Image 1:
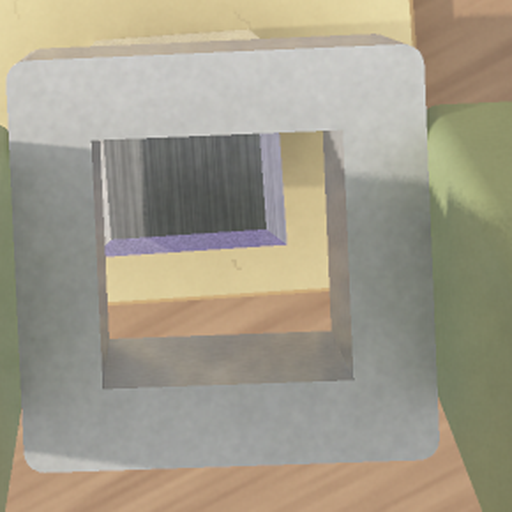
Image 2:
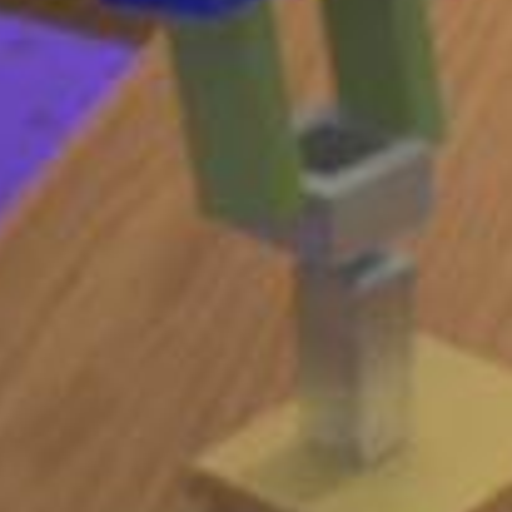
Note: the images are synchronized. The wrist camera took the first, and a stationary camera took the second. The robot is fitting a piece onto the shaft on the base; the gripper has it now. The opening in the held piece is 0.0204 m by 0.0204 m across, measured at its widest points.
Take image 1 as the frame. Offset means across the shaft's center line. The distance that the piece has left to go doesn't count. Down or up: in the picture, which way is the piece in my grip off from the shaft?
down
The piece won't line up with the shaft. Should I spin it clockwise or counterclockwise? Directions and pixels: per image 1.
Spin it 2° counterclockwise.
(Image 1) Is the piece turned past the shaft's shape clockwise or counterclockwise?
clockwise
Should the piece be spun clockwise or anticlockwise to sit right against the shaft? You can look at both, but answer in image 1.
anticlockwise
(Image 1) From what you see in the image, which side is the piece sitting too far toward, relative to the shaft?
The right
